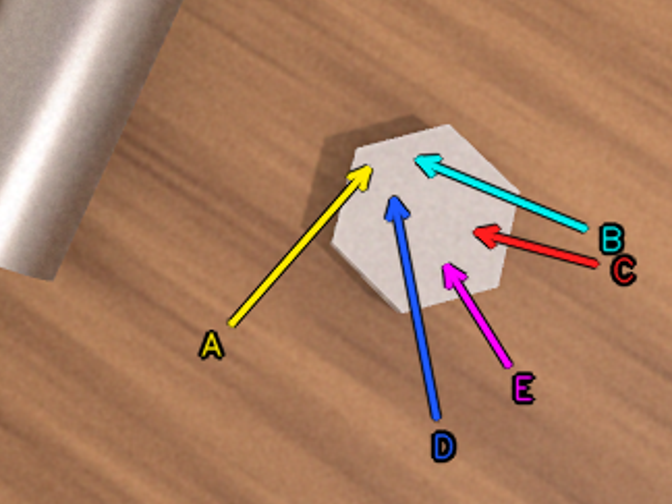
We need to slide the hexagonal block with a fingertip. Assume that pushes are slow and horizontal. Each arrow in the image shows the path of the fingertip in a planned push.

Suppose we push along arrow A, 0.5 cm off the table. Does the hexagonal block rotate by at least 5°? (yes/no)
yes
